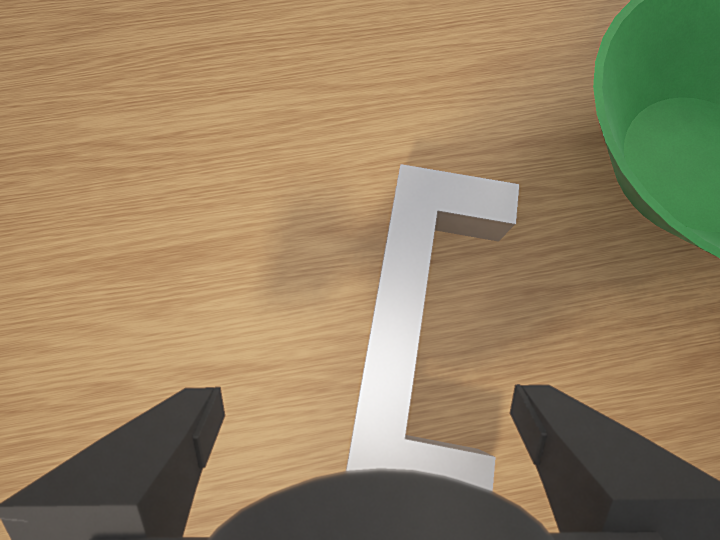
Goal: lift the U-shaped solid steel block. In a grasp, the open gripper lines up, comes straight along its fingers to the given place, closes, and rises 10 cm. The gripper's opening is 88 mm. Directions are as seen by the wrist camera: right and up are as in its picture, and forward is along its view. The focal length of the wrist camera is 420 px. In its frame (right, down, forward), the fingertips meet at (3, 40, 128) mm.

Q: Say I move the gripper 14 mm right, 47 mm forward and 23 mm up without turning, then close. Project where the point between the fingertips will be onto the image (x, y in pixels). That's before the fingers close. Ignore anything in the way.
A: (400, 310)

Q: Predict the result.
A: It's held firmly, and lifts cleanly.

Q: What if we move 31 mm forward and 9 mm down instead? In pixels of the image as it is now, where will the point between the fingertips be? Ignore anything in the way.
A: (366, 398)

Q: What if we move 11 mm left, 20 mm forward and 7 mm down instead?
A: (335, 402)

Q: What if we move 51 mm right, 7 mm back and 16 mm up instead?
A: (545, 351)

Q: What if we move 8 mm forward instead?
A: (367, 391)

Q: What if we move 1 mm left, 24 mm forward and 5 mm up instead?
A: (363, 364)
